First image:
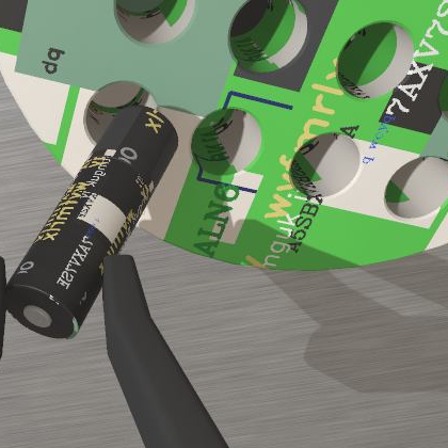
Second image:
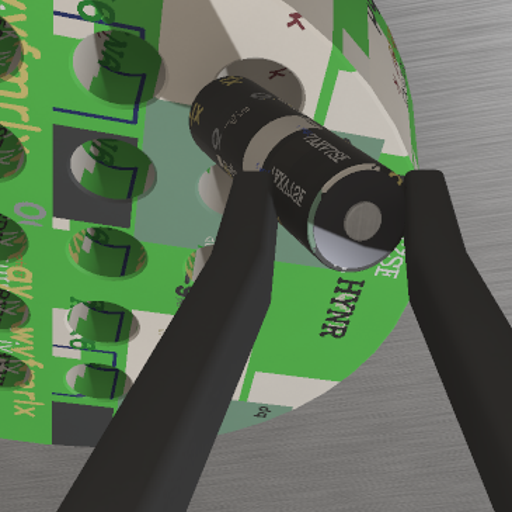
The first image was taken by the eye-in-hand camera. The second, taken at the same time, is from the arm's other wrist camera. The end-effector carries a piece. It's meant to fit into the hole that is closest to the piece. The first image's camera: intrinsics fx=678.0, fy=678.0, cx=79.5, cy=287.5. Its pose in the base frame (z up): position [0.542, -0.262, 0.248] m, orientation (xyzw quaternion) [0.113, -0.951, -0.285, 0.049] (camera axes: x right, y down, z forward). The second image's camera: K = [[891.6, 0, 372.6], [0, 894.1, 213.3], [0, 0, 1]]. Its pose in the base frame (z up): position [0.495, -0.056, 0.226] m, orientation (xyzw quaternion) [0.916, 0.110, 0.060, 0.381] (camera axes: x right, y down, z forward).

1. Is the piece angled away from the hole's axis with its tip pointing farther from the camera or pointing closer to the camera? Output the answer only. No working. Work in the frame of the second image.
Farther
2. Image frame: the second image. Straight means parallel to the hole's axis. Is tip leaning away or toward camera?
away
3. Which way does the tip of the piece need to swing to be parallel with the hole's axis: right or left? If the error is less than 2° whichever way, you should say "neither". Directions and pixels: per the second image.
Right
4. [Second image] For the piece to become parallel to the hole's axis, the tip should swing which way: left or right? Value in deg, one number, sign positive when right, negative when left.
+22
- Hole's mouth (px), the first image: (122, 119)
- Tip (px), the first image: (145, 133)
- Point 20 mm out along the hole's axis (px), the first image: (128, 144)
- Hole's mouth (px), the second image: (258, 96)
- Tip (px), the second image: (230, 117)
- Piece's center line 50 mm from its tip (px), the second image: (315, 184)
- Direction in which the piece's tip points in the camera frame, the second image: [-0.47, -0.35, 0.81]
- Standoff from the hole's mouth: 9.5 mm
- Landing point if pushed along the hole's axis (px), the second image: (233, 93)
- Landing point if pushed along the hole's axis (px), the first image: (141, 122)
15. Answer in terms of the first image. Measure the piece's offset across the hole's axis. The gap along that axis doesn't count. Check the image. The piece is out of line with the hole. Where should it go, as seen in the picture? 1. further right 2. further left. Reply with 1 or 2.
2
